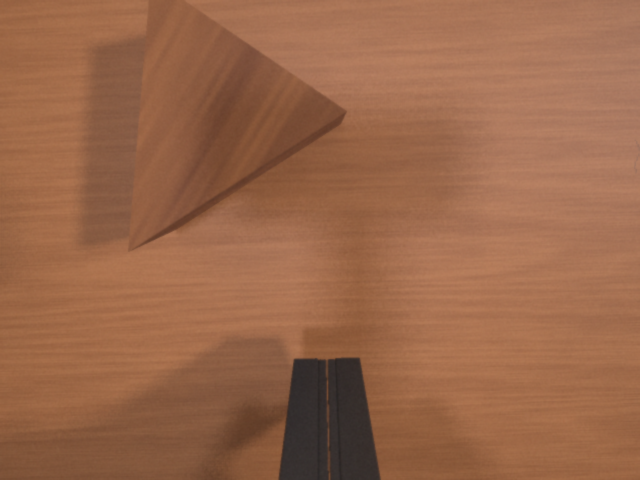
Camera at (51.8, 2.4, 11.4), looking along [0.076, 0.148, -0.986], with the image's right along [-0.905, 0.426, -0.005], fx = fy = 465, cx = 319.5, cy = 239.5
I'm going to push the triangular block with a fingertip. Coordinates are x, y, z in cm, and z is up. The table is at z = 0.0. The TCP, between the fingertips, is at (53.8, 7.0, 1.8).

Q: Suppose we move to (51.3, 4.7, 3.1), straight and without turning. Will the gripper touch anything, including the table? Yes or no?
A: No

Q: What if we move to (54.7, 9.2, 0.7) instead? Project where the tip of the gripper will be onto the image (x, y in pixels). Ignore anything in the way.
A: (333, 458)

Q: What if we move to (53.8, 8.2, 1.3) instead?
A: (348, 424)

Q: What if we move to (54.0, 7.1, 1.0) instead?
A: (323, 380)
